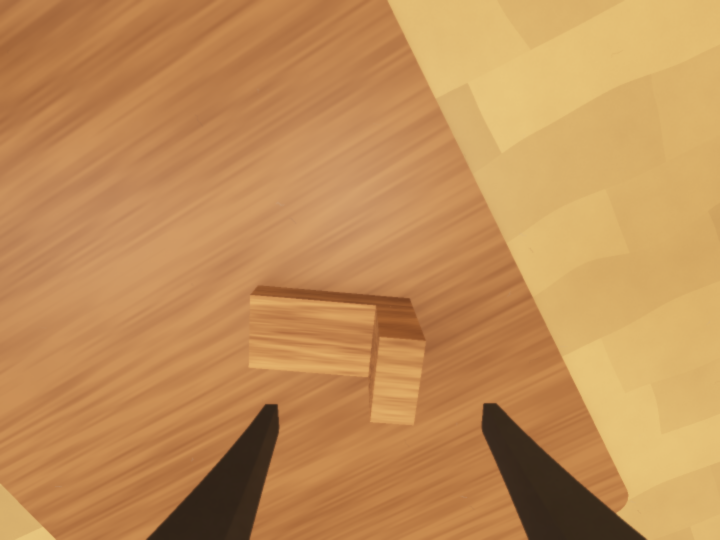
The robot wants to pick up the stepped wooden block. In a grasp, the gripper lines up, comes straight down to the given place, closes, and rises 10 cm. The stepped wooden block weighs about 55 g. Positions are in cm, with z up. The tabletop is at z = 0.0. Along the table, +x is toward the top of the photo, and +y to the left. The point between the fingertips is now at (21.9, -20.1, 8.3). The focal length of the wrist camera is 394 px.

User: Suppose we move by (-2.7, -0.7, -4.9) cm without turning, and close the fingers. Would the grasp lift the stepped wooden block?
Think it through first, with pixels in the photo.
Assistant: Open fingertips: (314, 402) and (462, 401)
Their height above the table: 3.4 cm
Way in: clear.
The fingers overlap it by 2.2 cm from their tips.
Width at the pads: 1.9 cm
Once gripped, the pads press on it head-on.
Weight: about 55 g
Center of mass: (350, 341), 3.0 cm horizontally from the middle of where it's gripped
The pads can hold that.
Answer: Yes

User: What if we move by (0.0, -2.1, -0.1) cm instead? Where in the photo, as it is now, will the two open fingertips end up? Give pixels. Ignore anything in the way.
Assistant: (335, 413) and (537, 412)

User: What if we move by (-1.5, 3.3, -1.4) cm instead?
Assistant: (207, 427) and (390, 426)

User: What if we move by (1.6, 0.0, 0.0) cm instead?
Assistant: (276, 376) and (485, 375)

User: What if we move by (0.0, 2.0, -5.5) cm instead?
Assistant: (259, 349) and (409, 348)
